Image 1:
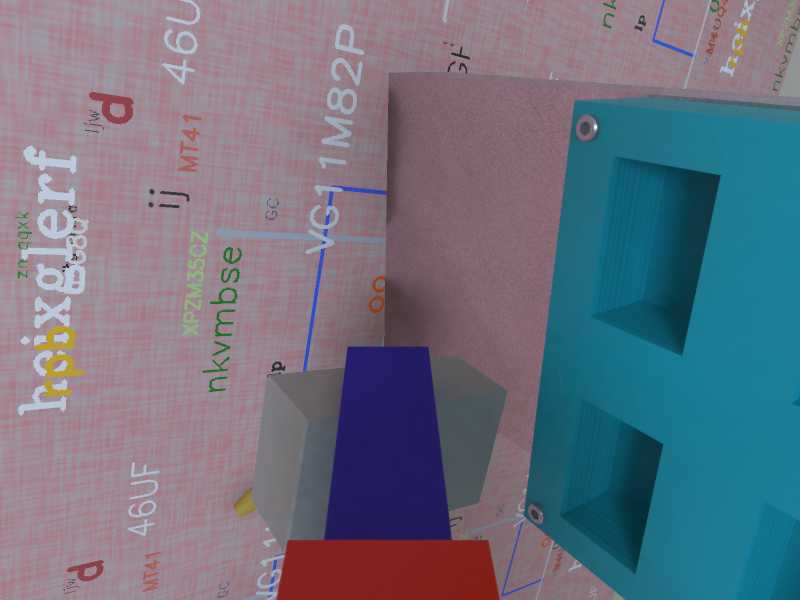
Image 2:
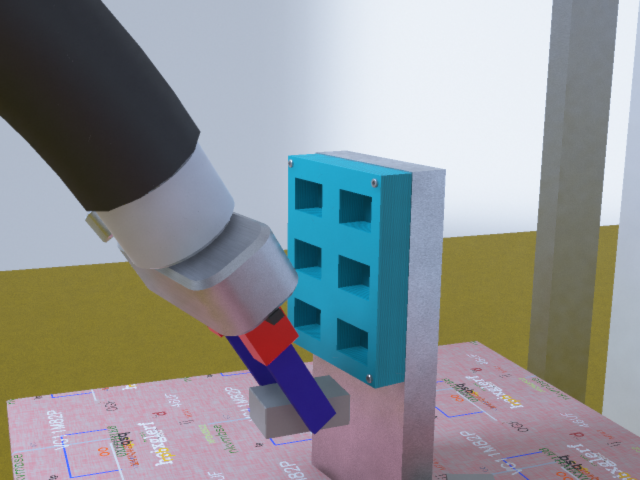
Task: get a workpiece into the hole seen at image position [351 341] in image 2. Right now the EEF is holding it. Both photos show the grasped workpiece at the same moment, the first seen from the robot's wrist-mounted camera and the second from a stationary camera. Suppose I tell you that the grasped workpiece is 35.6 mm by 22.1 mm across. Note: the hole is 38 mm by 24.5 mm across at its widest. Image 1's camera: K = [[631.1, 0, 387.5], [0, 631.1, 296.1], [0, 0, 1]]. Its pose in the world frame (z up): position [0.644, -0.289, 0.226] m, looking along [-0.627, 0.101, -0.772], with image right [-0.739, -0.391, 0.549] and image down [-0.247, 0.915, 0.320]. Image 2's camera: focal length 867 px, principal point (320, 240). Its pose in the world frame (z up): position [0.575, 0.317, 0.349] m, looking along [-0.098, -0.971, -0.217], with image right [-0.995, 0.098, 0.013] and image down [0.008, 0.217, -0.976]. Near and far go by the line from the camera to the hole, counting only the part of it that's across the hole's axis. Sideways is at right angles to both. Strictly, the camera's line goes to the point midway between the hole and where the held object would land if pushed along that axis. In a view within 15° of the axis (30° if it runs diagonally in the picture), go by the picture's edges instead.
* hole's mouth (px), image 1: (606, 483)
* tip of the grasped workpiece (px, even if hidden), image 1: (469, 428)
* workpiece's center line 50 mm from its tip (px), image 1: (315, 456)
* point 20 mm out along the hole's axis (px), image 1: (549, 513)
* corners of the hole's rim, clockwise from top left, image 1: (577, 395), (663, 444), (635, 574), (559, 515)
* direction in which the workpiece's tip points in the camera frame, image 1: [0.83, -0.02, 0.56]
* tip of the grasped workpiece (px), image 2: (339, 399)
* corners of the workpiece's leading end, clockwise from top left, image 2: (330, 376), (350, 394), (349, 423), (330, 403)
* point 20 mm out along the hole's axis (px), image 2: (327, 346)
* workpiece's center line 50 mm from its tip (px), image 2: (272, 410)
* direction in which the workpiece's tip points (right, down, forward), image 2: [0.93, -0.08, 0.37]
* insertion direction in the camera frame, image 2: [0.85, -0.10, 0.52]
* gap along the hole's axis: 10.7 mm
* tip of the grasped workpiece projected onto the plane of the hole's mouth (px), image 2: (352, 396)
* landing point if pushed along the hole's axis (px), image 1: (497, 417)

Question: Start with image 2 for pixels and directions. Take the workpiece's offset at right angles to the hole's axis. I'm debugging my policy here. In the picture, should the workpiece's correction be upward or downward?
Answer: Upward

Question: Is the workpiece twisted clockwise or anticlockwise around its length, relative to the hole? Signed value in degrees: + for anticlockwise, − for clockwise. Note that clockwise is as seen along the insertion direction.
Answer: -1

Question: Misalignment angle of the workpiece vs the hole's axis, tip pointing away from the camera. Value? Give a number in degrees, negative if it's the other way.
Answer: -9

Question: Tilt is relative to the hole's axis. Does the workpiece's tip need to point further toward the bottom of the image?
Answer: No

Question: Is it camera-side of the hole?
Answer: No.

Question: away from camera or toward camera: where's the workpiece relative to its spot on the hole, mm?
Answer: away from camera, 14.6 mm

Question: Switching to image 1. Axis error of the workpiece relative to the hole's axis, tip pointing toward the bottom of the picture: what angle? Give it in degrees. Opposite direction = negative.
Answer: 7

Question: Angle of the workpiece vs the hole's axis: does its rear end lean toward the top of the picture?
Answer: yes

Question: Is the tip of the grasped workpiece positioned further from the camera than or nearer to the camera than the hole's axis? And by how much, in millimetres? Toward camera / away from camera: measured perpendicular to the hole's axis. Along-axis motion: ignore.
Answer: further, 28.8 mm

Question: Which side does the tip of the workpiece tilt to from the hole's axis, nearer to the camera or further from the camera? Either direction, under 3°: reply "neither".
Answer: further
